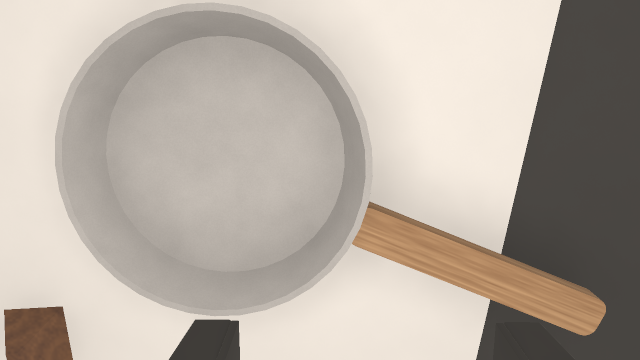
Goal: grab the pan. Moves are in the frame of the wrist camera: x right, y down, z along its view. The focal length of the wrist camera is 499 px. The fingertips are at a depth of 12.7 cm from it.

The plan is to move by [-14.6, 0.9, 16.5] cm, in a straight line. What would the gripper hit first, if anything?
The pan

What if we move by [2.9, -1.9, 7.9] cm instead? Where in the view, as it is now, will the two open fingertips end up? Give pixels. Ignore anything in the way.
[340, 242] and [496, 243]

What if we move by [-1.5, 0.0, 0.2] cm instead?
[182, 352] and [429, 355]

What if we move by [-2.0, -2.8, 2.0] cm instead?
[183, 236] and [400, 237]

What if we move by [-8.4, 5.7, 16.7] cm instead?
[142, 353] and [250, 354]
